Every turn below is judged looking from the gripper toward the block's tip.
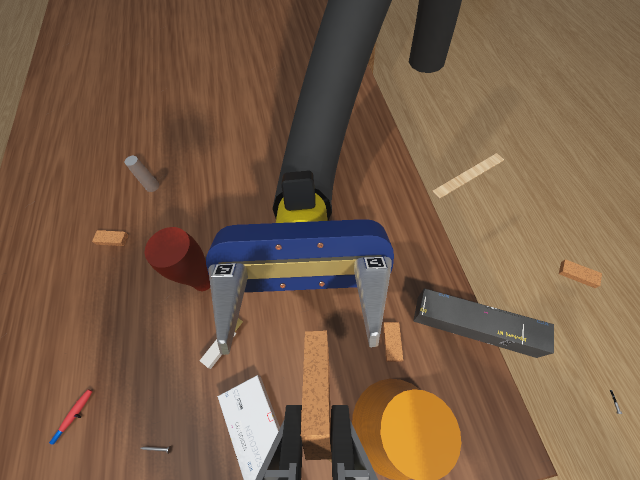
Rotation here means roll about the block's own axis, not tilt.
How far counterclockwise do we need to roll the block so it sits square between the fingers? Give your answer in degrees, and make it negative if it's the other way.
-4
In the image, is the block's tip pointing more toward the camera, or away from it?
away
